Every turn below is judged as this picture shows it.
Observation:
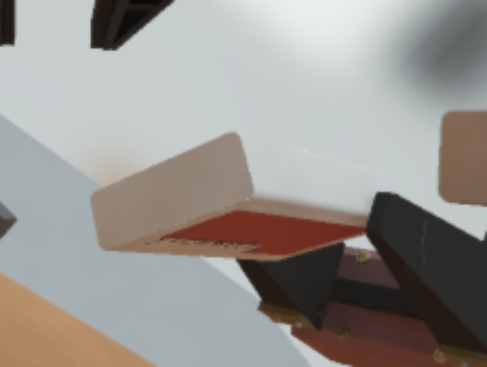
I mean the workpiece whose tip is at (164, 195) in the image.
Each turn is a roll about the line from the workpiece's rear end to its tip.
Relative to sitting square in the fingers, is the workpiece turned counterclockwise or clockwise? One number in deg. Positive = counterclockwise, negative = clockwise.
24.5
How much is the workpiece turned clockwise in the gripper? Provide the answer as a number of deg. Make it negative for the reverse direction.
-24.5
